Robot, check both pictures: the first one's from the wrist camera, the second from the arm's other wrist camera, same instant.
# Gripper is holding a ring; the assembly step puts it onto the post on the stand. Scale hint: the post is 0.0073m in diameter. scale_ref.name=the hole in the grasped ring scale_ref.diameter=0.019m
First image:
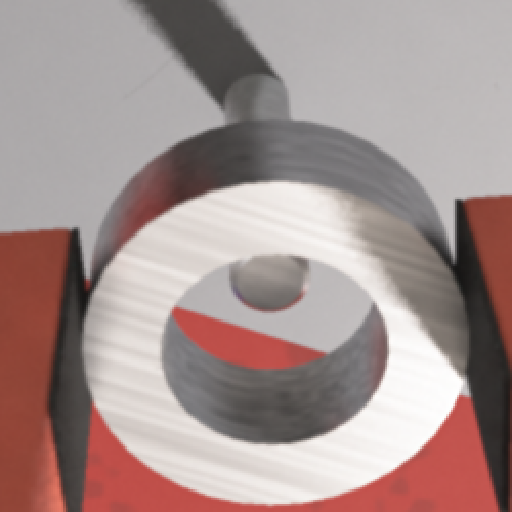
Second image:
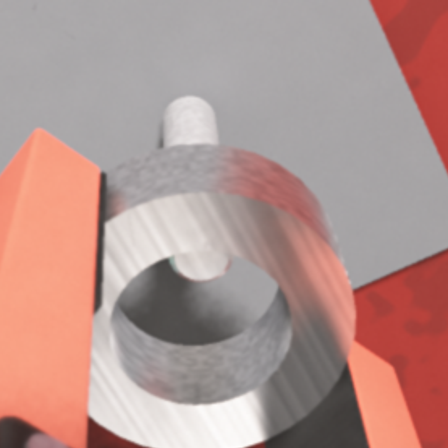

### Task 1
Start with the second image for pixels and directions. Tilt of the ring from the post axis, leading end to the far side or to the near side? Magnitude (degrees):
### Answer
Near side, 0.2 degrees

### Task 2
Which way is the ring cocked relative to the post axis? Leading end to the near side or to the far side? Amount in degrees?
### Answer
Near side, 0.2 degrees

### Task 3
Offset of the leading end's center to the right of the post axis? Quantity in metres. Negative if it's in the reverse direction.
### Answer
-0.0009

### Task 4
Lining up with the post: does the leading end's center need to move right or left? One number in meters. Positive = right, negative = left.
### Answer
+0.0009

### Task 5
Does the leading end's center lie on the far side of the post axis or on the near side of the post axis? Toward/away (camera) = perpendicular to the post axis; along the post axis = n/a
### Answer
Far side

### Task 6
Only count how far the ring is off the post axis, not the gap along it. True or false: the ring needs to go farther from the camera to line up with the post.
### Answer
False

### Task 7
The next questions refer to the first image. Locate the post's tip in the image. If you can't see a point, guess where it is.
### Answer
[270, 281]

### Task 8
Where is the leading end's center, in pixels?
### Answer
[270, 280]

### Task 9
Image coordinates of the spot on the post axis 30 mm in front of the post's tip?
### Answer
[285, 487]

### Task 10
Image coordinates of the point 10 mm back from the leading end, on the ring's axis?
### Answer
[273, 342]

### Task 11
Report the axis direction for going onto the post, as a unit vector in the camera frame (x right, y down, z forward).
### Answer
[0.03, -0.53, 0.85]

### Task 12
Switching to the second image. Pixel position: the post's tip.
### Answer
[201, 256]

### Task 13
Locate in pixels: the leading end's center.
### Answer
[195, 274]

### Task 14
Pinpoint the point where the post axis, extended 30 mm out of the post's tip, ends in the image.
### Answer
[216, 415]

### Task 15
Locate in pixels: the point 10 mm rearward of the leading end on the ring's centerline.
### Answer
[199, 322]

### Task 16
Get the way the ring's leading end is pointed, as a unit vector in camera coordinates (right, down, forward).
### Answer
[0.02, -0.53, 0.85]

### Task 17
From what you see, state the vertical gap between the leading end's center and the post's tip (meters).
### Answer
0.0021 m

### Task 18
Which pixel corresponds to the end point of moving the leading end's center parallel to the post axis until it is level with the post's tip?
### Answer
[194, 265]

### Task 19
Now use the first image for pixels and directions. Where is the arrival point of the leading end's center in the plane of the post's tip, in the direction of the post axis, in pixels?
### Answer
[269, 268]
